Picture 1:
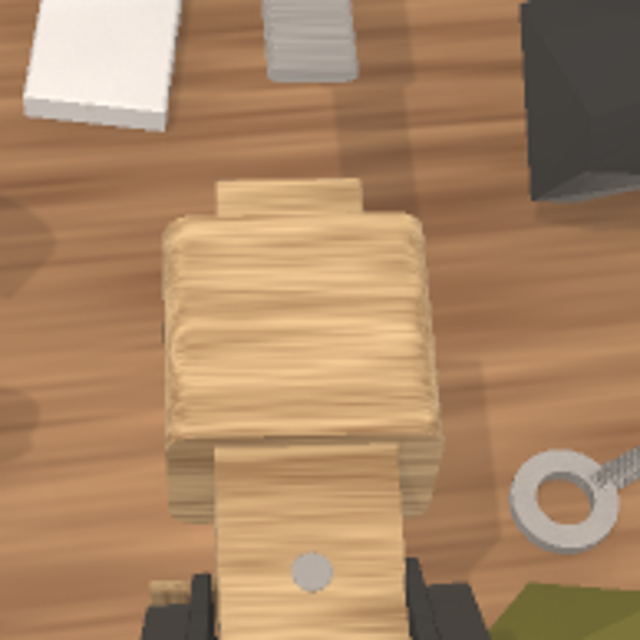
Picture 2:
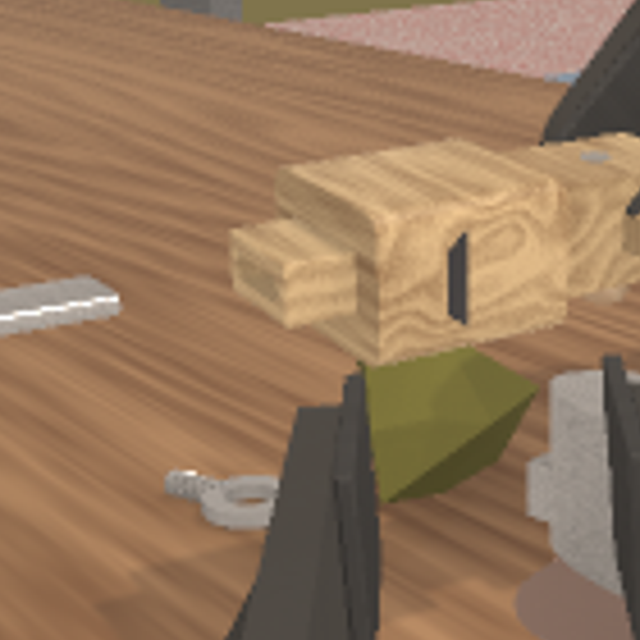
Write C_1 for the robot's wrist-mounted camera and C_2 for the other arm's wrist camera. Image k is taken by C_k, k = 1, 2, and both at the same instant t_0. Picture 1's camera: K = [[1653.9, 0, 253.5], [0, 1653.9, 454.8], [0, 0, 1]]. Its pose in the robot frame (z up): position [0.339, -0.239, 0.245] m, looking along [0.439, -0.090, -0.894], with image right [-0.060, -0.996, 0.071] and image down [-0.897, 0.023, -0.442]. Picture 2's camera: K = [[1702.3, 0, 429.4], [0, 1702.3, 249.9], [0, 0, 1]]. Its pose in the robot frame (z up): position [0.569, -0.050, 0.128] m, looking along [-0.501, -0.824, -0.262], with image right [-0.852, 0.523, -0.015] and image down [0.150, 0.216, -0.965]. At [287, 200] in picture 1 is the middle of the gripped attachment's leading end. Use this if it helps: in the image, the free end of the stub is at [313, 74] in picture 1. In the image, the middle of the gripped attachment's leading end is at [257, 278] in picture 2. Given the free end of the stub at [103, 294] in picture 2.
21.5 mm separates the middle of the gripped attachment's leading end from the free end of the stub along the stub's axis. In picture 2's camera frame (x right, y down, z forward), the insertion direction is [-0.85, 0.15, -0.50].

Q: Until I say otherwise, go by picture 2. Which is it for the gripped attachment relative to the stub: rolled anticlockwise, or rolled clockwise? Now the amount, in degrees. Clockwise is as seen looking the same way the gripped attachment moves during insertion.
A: 3° anticlockwise
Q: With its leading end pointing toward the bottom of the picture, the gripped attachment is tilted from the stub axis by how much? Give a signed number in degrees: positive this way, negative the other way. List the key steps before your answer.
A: Leading end at [257, 278]
50 mm back along its center line: [547, 220]
If it were straight, that would be at [541, 228]
The difference has a component of 6.8 px toward the top of the picture
At about 6.32 px/mm, that's 6.8 / 6.32 = 1.1 mm
Its back end leans asin(1.1 / 50) = 1° that way, so its leading end points toward the bottom of the picture
Answer: 1
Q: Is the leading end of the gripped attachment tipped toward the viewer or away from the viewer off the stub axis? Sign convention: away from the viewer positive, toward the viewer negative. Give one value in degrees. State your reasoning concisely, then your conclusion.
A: Leading end at [257, 278]
50 mm back along its center line: [547, 220]
If it were straight, that would be at [541, 228]
The difference has a component of 6.8 px toward the viewer
At about 3.54 px/mm, that's 6.8 / 3.54 = 1.9 mm
Its back end leans asin(1.9 / 50) = 2° that way, so its leading end points away from the viewer
Answer: 2
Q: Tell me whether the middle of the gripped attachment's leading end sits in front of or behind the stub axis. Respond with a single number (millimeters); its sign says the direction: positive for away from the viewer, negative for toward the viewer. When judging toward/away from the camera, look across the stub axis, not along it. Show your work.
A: Picture 2: leading end at [257, 278], stub at [103, 294]
Picture 1: leading end at [287, 200], stub at [313, 74]
Let g be the gap along the axis, d the offset away from picture 2's camera, and s the offset downward in picture 2
s ≈ 1.4 mm
In picture 2 it looks 21.9 mm out along the axis: 0.94 g - 0.33 d = 21.9
In picture 1 it looks -5.0 mm across the axis (right is positive): 0.89 d - 0.45 s = -5.0
Solving: g = 21.6 mm, d = -4.9 mm
Answer: -4.9
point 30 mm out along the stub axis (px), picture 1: [330, 253]
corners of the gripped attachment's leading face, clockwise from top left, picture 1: [215, 179], [361, 176], [356, 220], [215, 222]
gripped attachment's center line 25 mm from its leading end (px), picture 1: [295, 358]
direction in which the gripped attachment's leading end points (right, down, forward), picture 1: [-0.03, -0.88, 0.47]
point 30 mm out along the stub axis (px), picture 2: [293, 262]
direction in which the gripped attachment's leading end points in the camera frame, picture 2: [-0.87, 0.17, -0.47]
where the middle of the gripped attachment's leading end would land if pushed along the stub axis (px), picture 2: [116, 303]
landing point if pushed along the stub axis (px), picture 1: [277, 73]
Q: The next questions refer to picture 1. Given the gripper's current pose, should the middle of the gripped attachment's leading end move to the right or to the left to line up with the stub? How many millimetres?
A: 5.1 mm right
